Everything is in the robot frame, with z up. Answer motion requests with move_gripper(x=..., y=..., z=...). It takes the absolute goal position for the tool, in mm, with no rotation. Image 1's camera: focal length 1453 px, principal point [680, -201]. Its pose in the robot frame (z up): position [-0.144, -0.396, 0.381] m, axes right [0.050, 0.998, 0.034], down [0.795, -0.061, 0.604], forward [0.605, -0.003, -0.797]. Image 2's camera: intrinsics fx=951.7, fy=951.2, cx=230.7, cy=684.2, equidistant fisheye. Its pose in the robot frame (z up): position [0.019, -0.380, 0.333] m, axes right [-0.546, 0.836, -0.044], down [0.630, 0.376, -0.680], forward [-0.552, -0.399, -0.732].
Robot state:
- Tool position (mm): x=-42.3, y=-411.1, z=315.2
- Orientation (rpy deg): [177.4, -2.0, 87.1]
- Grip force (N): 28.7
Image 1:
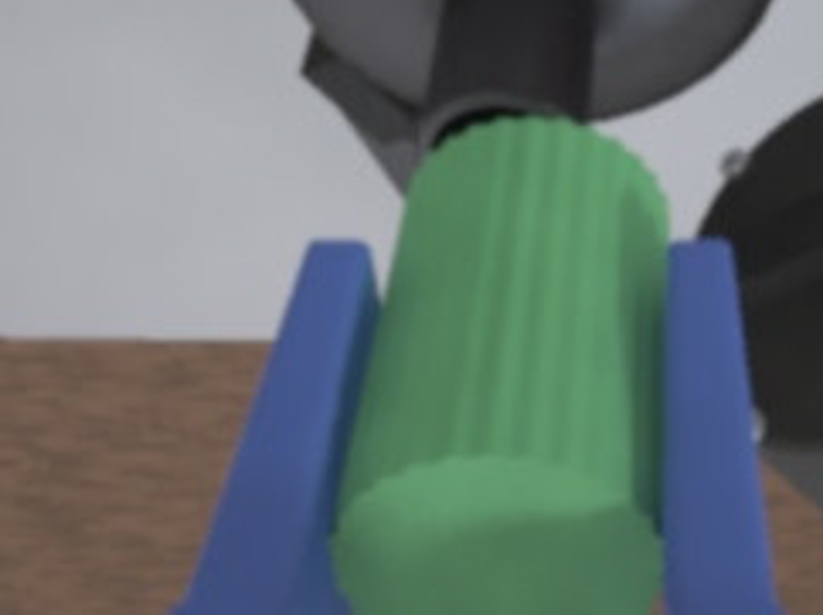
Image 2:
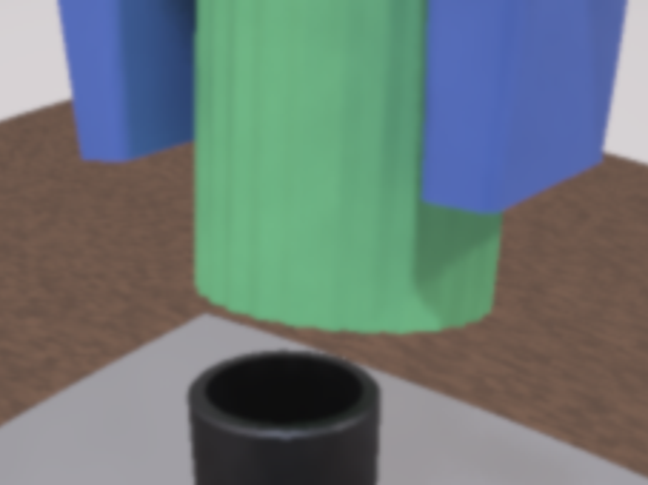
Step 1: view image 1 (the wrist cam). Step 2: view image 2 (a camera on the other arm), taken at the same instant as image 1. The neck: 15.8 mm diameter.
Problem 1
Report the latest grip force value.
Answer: 28.7 N
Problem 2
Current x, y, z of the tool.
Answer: x=-42.3, y=-411.1, z=315.2
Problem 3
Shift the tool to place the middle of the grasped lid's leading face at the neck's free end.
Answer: move_gripper(x=-39.9, y=-415.1, z=306.3)
